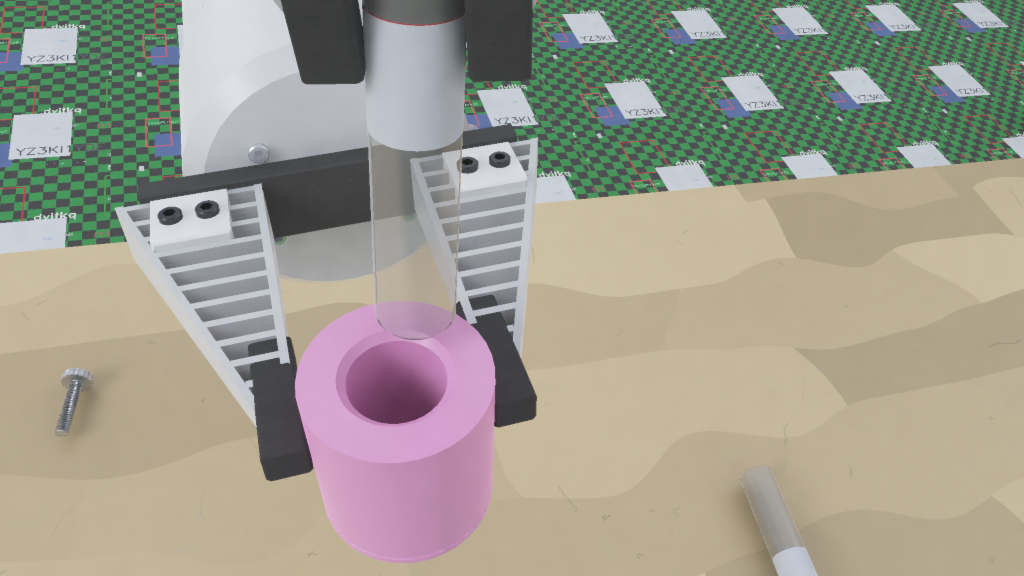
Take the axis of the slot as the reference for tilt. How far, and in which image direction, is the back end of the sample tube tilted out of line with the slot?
4° to the right
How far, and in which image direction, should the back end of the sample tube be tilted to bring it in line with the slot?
4° to the left
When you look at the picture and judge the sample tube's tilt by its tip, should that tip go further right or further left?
The tip should go further right.
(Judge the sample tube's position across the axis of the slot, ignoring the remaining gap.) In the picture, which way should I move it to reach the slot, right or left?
left
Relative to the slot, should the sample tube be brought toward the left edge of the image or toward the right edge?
It should be brought toward the left edge.
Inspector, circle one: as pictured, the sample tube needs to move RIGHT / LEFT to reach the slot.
Left
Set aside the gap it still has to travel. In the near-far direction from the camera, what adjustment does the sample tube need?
Move it nearer the camera.
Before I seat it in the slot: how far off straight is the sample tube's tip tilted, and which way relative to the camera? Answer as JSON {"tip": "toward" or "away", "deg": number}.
{"tip": "toward", "deg": 8}
